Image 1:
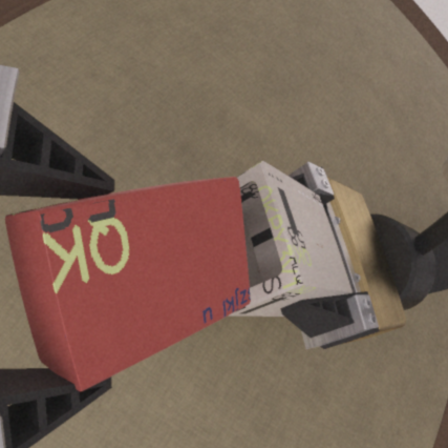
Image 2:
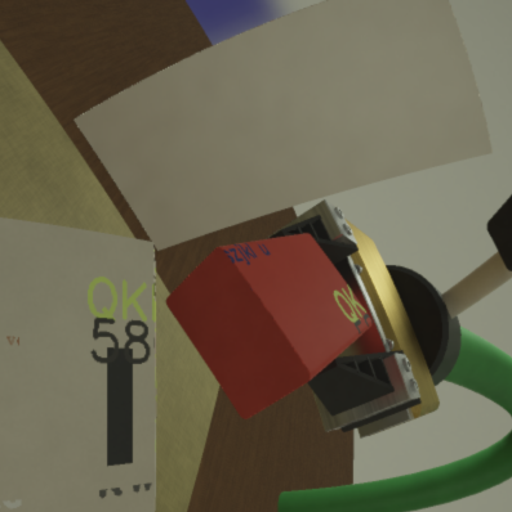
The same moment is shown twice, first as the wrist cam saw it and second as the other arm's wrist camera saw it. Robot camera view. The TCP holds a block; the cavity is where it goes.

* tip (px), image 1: [214, 241]
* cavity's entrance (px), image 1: [242, 237]
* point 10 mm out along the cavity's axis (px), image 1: [226, 232]
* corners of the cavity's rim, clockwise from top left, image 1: [206, 208], [254, 178], [284, 273], [228, 296]
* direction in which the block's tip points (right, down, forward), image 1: [0.69, -0.29, 0.66]
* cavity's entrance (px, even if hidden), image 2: [109, 379]
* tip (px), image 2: [233, 336]
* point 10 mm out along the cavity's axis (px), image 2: [146, 379]
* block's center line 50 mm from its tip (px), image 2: [306, 300]
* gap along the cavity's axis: 31 mm
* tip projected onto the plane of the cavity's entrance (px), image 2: [129, 328]
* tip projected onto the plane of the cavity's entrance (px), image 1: [266, 254]
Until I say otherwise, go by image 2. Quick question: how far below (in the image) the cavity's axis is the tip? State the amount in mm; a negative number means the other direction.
-11
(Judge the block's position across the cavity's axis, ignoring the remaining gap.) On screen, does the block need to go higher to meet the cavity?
No
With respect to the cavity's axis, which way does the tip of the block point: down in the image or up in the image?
down
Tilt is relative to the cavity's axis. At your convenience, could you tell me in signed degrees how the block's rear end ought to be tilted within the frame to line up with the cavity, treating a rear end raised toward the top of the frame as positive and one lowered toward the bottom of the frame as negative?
-17.1°
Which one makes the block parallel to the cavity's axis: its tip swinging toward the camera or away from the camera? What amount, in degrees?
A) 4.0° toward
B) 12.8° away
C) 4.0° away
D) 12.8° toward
B
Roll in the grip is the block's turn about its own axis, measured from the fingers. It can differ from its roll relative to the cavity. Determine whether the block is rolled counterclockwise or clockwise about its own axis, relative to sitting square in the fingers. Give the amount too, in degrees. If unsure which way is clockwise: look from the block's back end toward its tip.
clockwise, 6.6°
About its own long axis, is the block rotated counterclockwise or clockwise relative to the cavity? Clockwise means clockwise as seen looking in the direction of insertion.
clockwise
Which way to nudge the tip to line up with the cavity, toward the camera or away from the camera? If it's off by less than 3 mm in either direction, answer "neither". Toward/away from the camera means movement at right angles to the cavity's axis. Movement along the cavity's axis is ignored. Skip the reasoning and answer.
away
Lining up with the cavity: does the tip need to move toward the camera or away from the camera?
away
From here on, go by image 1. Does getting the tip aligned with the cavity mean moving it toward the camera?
no
